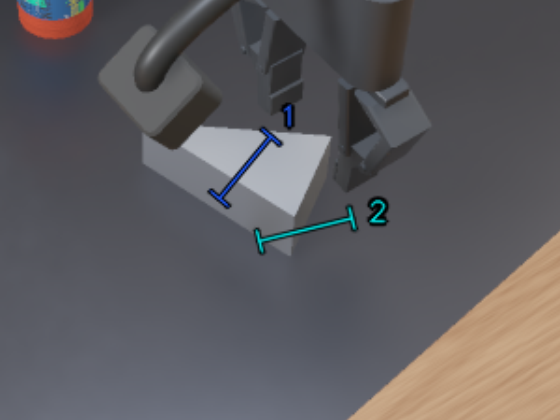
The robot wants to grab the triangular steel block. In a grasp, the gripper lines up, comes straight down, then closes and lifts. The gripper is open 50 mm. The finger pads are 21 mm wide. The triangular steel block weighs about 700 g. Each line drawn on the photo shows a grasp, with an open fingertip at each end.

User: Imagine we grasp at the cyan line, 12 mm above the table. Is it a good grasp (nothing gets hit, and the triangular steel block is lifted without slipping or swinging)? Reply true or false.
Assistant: false
